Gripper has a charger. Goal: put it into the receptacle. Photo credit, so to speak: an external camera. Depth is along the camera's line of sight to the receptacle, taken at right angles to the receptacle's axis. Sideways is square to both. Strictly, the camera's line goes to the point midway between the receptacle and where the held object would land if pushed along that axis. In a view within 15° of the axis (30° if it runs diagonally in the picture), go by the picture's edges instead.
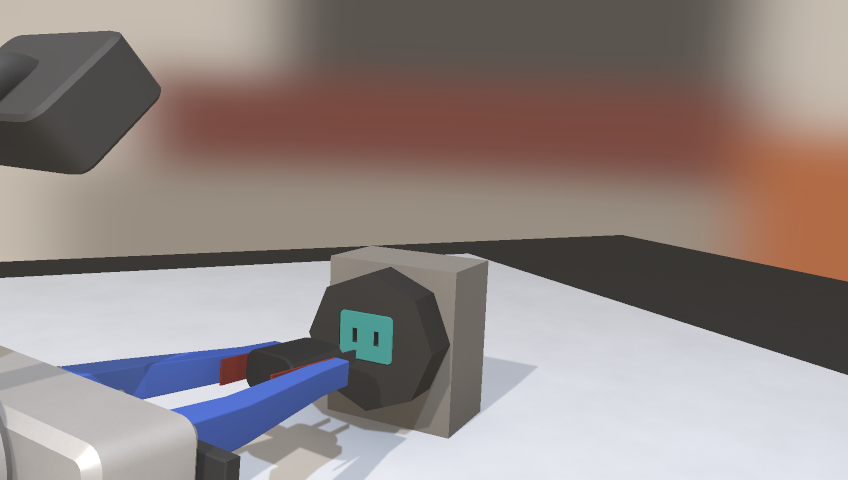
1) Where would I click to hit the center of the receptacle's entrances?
[365, 337]
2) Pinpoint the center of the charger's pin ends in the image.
[344, 353]
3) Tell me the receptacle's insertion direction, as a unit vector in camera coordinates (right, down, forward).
[0.45, -0.12, 0.89]
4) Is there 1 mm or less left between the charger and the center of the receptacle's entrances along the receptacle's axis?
no
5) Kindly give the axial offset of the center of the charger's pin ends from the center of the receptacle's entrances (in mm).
19.3 mm
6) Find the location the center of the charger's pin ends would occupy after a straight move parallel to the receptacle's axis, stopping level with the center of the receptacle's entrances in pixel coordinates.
[365, 343]
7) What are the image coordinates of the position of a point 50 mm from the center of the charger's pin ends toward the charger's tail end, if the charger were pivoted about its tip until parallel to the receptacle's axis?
[281, 383]
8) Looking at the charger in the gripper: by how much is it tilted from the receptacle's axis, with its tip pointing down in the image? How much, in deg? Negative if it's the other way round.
6
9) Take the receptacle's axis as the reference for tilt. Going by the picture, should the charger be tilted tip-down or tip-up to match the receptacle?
tip-up
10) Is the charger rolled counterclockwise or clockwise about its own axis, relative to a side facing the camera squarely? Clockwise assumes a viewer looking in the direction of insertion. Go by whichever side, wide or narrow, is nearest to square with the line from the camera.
clockwise
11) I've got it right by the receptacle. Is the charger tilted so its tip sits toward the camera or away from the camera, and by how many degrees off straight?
Tip toward the camera, 3°
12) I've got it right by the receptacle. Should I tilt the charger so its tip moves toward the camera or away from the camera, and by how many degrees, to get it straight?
Tip away from the camera, 3°
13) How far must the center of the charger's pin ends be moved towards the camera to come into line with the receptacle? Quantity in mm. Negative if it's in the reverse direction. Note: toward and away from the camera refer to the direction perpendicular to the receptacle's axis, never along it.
1.7
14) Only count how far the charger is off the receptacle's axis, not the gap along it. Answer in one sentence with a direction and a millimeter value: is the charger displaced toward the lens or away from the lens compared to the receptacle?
It is displaced 1.7 mm away from the lens.
